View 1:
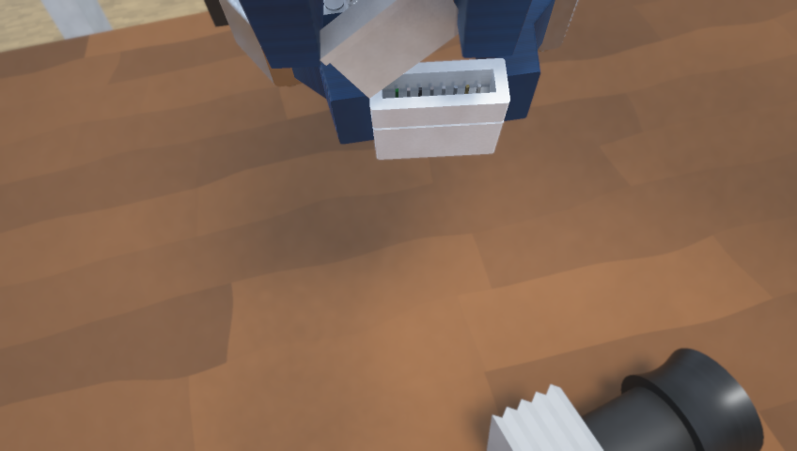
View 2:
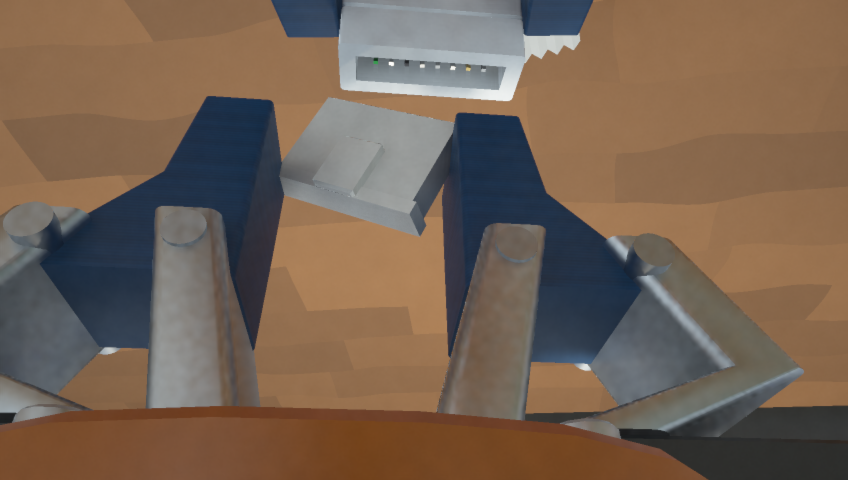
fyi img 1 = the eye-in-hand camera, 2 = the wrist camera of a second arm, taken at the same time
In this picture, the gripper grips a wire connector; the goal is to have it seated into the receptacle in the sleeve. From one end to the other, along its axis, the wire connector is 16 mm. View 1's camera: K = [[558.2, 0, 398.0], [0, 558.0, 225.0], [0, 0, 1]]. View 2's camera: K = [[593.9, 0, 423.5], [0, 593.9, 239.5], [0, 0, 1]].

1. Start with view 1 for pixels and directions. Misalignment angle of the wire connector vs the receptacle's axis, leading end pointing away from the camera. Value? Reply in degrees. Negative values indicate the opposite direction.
4

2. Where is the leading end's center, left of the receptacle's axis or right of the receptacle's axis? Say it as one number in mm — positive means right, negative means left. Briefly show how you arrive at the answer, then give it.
Leading end at x=413, y=55, receptacle at x=438, y=83
Gap along the axis ≈ 9.7 mm
Pushed straight in, it lands at x=413, y=83
Its miss has a component of 25.2 px left
Scale that way ≈ 4.79 px/mm
Offset = 25.2 / 4.79 = 5.3 mm
Final answer: -5.3

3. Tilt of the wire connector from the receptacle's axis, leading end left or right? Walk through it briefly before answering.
Leading end at x=413, y=55
10 mm back along its center line: x=389, y=26
If it were straight, that would be at x=413, y=20
The difference has a component of 24.5 px left
At about 5.66 px/mm, that's 24.5 / 5.66 = 4.3 mm
Its rear end leans asin(4.3 / 10) = 25° that way, so its leading end points right
Final answer: Right

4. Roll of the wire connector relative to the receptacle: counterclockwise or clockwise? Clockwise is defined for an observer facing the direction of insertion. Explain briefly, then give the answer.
Across its leading end, its midline runs from x=365, y=90 to x=463, y=18
Matched to the receptacle, that would run from x=361, y=73 to x=469, y=35
So it's rolled about 21° counterclockwise
Final answer: Counterclockwise

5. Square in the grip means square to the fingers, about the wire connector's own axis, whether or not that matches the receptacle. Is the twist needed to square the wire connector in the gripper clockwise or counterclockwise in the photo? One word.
clockwise

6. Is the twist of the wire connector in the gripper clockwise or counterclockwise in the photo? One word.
counterclockwise
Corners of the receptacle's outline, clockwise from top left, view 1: x=381, y=75, x=493, y=69, x=496, y=92, x=382, y=98
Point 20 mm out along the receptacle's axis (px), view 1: x=443, y=18
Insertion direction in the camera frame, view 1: [0.02, 0.33, 0.94]
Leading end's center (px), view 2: x=395, y=120
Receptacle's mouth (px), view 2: x=429, y=73
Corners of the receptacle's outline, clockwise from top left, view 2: x=355, y=56, x=506, y=66, x=499, y=90, x=356, y=80
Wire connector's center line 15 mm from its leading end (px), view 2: x=346, y=195
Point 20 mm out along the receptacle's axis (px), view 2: x=428, y=181
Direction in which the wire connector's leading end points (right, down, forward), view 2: [0.45, -0.80, 0.40]
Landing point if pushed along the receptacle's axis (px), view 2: x=397, y=70

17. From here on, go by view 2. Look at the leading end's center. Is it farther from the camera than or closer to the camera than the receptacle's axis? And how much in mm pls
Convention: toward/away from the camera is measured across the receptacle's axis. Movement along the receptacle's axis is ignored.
Closer, 0.6 mm
